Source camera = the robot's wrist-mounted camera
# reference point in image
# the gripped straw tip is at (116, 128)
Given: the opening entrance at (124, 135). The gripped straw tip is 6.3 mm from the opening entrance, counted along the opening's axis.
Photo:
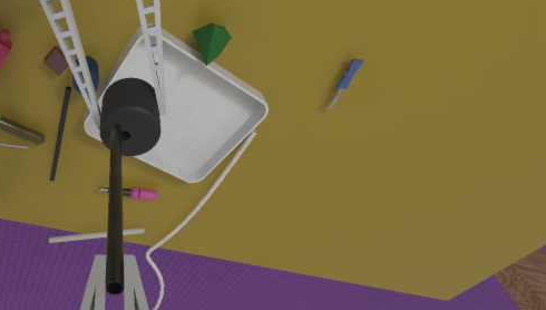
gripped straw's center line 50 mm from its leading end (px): (115, 170)
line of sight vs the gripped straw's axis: 22°
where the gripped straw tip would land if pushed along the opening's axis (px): (116, 121)
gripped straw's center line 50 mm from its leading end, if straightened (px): (113, 190)

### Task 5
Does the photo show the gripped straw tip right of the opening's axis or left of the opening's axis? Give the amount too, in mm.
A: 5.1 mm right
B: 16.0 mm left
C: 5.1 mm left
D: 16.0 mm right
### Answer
C

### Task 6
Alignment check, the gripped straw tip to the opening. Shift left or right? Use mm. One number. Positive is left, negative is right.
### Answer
-5.1

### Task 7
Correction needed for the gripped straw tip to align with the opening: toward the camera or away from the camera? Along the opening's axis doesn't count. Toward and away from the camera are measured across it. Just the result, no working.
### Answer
away

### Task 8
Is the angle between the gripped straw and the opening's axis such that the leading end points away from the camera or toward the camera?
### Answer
away

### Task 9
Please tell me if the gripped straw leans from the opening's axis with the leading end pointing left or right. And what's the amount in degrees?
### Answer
left, 1°
